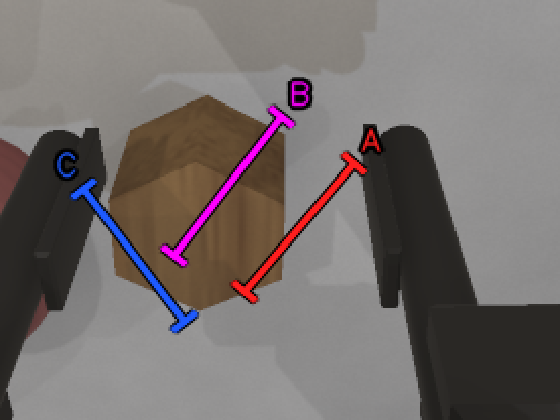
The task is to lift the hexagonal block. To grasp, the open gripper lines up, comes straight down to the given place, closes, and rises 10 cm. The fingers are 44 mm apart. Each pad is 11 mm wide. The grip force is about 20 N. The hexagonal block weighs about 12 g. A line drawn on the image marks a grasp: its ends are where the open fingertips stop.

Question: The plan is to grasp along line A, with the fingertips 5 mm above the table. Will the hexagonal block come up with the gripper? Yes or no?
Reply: No
